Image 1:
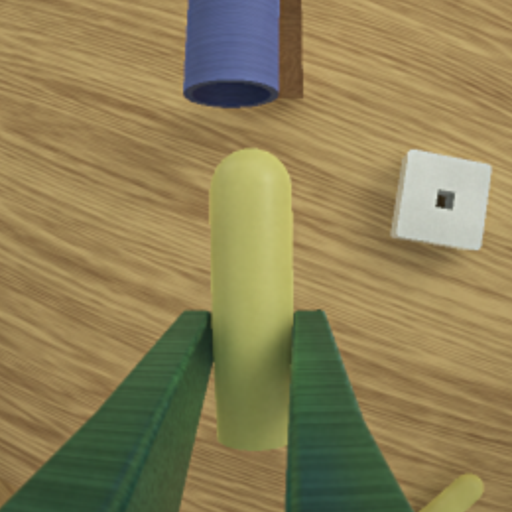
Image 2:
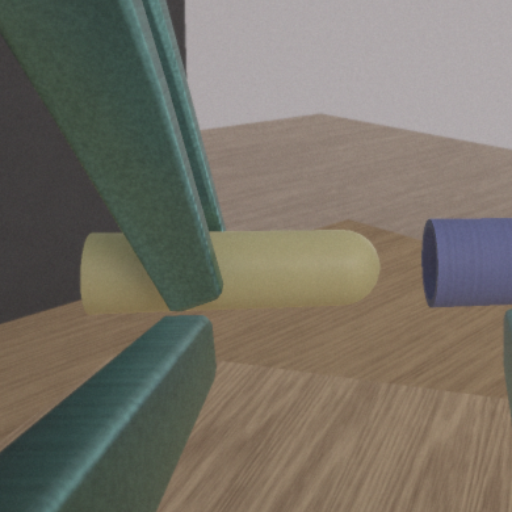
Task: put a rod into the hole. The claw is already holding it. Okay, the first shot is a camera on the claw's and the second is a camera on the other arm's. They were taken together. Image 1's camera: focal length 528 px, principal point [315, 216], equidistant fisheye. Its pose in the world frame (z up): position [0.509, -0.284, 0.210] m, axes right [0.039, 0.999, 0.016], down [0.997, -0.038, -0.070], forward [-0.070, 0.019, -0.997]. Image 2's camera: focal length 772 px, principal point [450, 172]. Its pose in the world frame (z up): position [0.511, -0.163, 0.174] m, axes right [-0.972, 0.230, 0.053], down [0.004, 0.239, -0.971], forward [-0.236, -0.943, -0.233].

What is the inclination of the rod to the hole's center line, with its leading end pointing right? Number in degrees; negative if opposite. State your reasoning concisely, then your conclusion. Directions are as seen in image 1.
Leading end at [250, 150]
30 mm back along its center line: [253, 332]
If it were straight, that would be at [253, 332]
The difference has a component of 0.0 px left
At about 6.1 px/mm, that's 0.0 / 6.1 = 0.0 mm
Its rear end leans asin(0.0 / 30) = 0° that way
So: 0

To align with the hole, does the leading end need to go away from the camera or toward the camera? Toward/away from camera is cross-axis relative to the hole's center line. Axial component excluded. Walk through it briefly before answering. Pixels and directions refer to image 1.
Image 1: leading end at [250, 150], hole at [231, 95]
Image 2: leading end at [378, 266], hole at [429, 263]
Let g be the gap along the axis, d the offset away from image 1's camera, and s the offset to the right in image 1
s ≈ 3.4 mm
In image 1 it looks 9.1 mm out along the axis: 0.95 g + 0.3 d - 0.01 s = 9.1
In image 2 it looks 0.4 mm across the axis (down is positive): 0.89 d + 0.47 s = 0.4
Solving: g = 10.0 mm, d = -1.3 mm
So: Away

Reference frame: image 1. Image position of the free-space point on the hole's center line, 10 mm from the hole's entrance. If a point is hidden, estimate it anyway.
[230, 151]

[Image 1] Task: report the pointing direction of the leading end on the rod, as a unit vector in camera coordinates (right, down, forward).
[-0.02, -1.00, 0.07]

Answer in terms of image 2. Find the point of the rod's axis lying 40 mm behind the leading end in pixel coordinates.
[142, 272]

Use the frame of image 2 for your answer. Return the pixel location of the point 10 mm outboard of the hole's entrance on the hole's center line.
[376, 264]

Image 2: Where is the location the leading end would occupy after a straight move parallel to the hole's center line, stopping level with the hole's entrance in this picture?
[433, 265]

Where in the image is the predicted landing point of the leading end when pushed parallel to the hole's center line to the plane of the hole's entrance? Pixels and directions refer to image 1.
[251, 92]

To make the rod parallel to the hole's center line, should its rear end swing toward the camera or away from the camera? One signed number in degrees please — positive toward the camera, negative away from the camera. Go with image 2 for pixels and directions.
0
